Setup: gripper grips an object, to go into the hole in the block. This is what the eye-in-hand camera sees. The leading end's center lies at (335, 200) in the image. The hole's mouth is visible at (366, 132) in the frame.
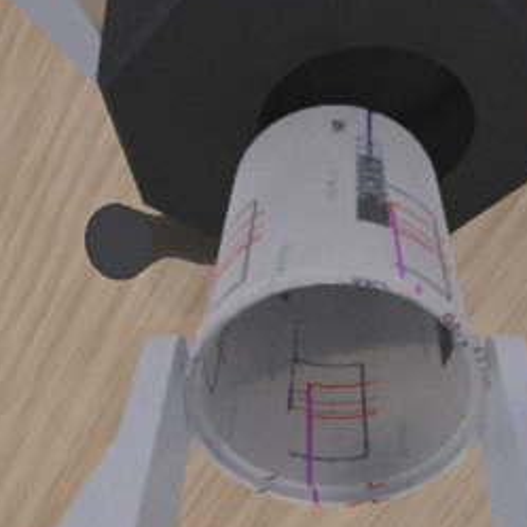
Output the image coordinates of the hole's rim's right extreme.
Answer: (475, 125)
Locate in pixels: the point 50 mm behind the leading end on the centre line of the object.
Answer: (335, 391)
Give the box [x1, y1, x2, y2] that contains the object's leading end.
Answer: [234, 105, 437, 282]
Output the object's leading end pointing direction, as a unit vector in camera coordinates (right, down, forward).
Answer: [0.00, -0.66, 0.75]
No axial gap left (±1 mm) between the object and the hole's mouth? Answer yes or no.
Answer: no
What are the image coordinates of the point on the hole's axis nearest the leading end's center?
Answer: (370, 191)
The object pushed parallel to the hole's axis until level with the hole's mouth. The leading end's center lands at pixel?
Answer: (333, 141)
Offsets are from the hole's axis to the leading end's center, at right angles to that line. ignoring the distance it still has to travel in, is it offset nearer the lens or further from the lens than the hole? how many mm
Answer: further from the lens, 1.7 mm
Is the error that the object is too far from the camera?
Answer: Yes
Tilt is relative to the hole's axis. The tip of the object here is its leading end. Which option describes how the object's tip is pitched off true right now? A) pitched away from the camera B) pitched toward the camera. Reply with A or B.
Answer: A
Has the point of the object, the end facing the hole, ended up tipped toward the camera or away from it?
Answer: Away from it
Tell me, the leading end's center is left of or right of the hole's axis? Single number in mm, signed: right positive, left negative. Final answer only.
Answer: -6.2
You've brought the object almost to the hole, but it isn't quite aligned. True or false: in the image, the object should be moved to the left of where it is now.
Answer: False
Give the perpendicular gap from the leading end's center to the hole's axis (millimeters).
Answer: 6.4 mm
